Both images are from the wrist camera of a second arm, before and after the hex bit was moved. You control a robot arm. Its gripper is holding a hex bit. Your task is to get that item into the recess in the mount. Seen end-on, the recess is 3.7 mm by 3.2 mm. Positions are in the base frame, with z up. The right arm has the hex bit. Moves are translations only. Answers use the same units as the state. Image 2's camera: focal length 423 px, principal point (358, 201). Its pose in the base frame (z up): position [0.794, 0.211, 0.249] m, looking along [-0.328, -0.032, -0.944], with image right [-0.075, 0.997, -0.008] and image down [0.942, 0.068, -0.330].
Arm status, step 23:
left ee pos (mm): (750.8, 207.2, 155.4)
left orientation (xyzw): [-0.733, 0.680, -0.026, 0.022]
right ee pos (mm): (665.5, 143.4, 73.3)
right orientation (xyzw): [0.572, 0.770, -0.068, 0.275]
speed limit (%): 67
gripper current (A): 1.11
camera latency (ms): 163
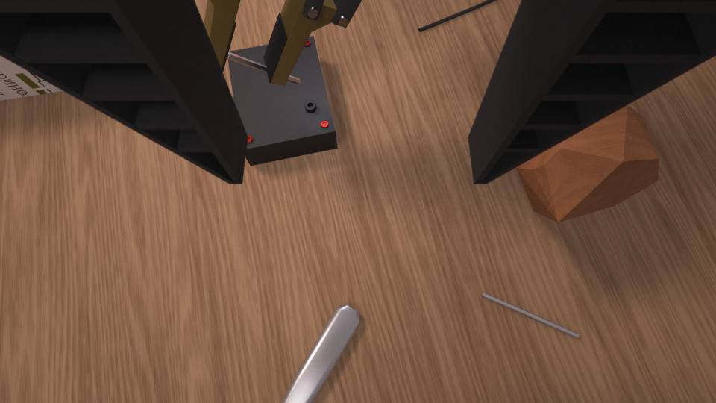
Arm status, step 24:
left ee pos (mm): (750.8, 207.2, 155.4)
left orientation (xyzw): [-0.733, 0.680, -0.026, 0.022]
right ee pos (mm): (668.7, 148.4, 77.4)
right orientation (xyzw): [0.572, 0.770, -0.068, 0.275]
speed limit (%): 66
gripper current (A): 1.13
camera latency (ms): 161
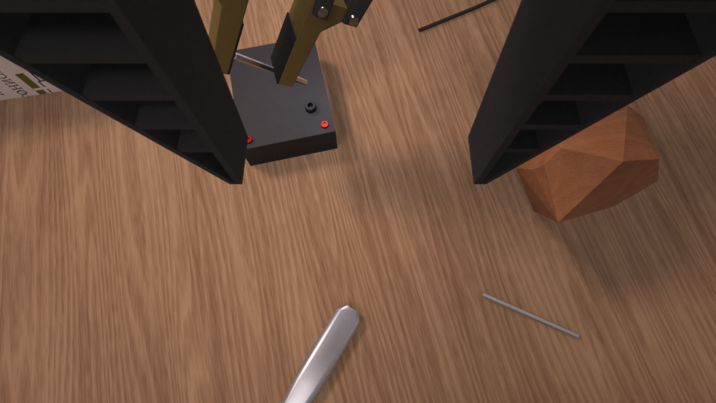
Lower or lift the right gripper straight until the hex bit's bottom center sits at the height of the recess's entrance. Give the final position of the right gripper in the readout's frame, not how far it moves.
(668.7, 148.4, 56.9)
